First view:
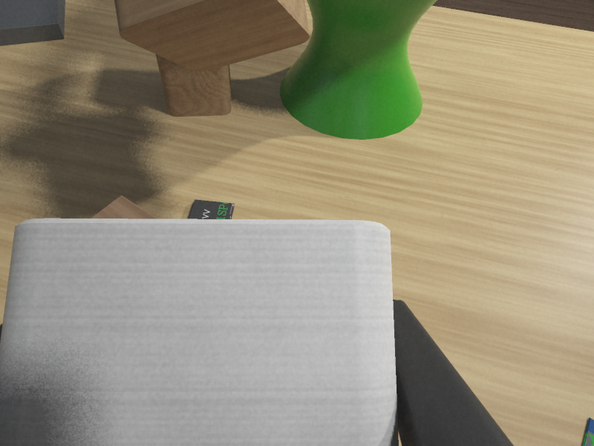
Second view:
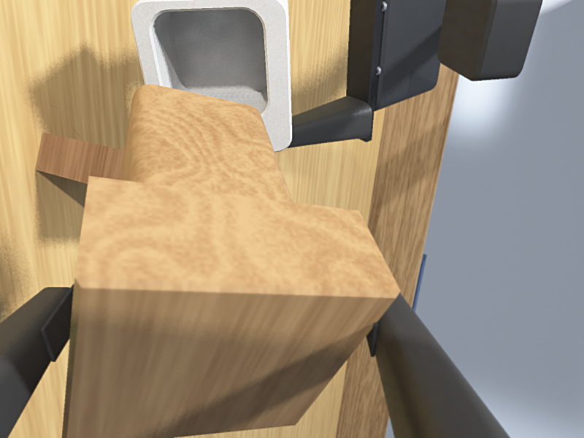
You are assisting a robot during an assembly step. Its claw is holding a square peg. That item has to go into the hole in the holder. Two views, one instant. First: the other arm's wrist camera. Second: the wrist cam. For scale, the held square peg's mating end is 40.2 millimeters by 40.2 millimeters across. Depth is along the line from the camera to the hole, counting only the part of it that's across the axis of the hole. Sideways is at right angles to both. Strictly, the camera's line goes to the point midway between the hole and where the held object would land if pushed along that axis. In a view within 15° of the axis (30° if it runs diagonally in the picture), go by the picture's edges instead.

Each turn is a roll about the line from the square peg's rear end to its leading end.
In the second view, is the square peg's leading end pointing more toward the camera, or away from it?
Away
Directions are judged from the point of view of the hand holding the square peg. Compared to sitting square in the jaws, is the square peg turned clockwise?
Yes
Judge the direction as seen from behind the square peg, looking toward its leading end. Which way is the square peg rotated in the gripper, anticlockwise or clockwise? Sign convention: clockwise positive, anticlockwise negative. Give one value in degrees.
21
